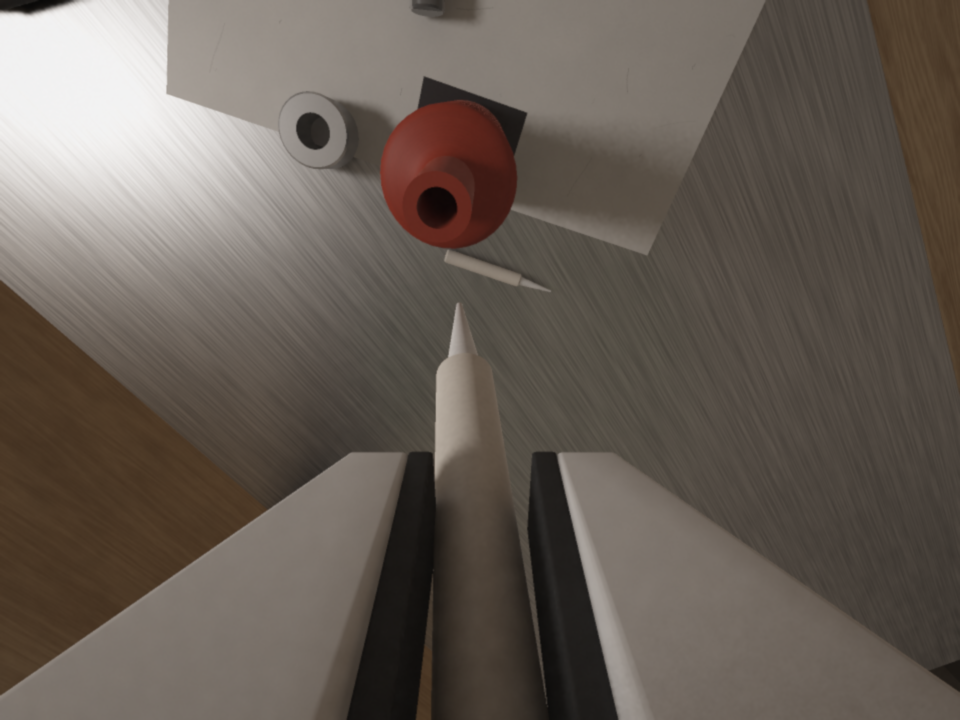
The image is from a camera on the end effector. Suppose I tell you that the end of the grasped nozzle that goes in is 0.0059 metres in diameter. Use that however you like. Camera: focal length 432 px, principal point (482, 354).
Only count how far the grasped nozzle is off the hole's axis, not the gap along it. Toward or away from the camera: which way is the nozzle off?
Away from the camera

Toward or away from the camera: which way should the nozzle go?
Toward the camera

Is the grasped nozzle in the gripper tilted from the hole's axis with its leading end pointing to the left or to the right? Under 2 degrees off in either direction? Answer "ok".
left

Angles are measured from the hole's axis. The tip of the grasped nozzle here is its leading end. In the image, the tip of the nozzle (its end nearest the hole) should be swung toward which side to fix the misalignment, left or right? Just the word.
right
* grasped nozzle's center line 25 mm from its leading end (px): (464, 377)
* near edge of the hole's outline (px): (441, 187)
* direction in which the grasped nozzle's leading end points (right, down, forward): [-0.08, -0.56, 0.83]

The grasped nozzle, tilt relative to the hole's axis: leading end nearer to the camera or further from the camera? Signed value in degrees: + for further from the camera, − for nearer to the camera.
-2
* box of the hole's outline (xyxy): [416, 186, 457, 228]
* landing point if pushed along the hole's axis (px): (461, 291)
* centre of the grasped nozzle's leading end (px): (459, 305)

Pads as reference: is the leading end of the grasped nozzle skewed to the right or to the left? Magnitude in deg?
left, 4 degrees
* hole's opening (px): (437, 208)
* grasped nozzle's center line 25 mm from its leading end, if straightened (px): (450, 371)
